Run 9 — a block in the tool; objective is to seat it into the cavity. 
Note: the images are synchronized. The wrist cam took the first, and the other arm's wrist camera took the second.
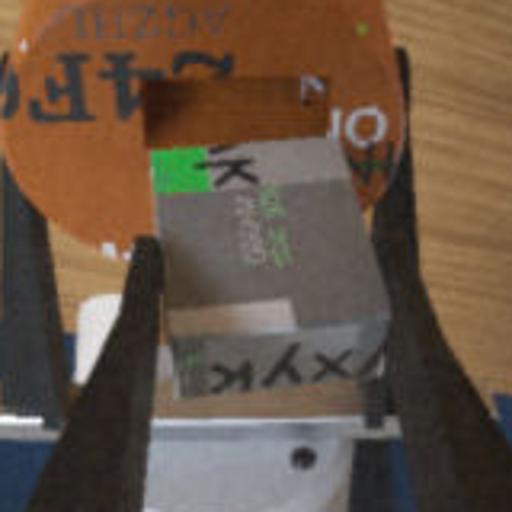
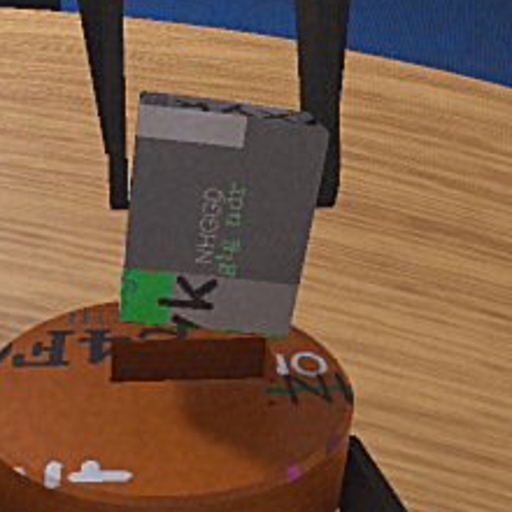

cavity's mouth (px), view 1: (235,114)
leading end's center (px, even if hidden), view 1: (243,174)
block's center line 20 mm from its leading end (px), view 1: (267,289)
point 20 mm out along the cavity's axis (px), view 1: (236,220)
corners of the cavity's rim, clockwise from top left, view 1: (138,78), (331,76), (326,148), (144,150)
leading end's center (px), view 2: (200,313)
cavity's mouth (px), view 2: (192,358)
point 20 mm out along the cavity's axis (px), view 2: (193,238)
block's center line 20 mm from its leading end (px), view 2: (220,183)
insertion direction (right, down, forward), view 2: [0.02, 0.84, 0.54]
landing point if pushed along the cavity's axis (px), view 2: (199,366)
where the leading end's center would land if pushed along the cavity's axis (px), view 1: (242,128)
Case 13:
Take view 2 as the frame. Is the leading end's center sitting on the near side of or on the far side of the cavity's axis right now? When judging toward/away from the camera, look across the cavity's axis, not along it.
near side
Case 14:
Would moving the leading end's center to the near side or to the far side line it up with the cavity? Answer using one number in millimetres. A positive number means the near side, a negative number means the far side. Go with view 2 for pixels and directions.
-2.5
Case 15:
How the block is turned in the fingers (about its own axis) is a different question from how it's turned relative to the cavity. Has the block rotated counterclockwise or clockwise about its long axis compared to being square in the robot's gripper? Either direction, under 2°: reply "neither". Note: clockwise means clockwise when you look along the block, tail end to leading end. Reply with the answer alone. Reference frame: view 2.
neither
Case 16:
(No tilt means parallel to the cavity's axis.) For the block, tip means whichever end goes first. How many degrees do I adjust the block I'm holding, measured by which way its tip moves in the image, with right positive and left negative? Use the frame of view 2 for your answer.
7°
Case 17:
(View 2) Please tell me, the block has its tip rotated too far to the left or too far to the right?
Too far to the left.
